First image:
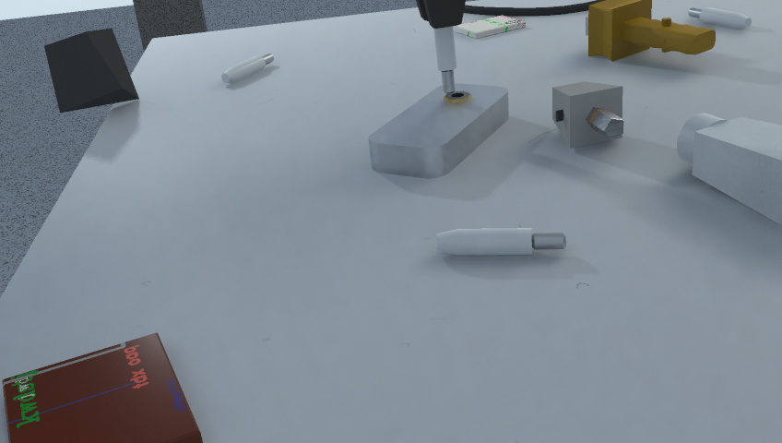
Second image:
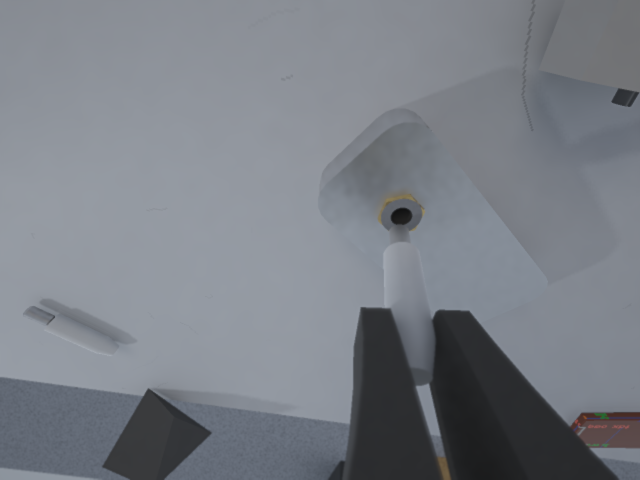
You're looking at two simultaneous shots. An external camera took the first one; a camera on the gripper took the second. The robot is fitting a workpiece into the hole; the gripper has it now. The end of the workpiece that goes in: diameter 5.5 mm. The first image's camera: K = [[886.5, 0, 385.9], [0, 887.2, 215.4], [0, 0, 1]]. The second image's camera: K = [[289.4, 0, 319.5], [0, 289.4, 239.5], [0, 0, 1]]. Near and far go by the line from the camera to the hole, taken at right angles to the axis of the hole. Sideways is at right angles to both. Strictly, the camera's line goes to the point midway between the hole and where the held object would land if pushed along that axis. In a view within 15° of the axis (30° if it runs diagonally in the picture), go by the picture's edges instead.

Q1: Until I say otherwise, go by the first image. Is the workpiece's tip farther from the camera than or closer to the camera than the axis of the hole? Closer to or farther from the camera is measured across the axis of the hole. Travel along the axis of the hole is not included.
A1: closer
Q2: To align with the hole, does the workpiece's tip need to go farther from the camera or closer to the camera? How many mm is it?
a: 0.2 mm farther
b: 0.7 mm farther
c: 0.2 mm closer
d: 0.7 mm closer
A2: b
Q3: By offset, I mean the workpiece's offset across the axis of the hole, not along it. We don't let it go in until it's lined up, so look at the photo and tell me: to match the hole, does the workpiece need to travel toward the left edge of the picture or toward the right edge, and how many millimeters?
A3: Toward the right edge, 3.6 mm
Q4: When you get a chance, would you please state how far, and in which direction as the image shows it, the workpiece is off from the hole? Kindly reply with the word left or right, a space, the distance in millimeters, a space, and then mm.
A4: left 3.6 mm
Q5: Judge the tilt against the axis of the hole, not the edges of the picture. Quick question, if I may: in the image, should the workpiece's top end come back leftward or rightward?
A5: It should come back 2° rightward.
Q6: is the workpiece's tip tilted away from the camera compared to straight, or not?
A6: no
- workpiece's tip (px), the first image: [449, 92]
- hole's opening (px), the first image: [457, 95]
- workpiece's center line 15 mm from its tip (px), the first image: [446, 59]
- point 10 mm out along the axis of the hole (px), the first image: [456, 74]
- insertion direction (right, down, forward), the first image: [0.09, 0.90, 0.43]
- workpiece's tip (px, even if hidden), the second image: [398, 231]
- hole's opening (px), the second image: [401, 216]
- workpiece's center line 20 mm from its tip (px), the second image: [404, 281]
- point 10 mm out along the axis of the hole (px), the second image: [408, 238]
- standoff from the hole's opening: 1.8 mm
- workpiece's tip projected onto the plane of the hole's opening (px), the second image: [397, 227]
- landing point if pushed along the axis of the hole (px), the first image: [449, 96]
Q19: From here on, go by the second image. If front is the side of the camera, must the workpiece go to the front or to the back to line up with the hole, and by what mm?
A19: To the front, 3.2 mm.
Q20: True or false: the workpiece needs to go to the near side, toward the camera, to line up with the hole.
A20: True
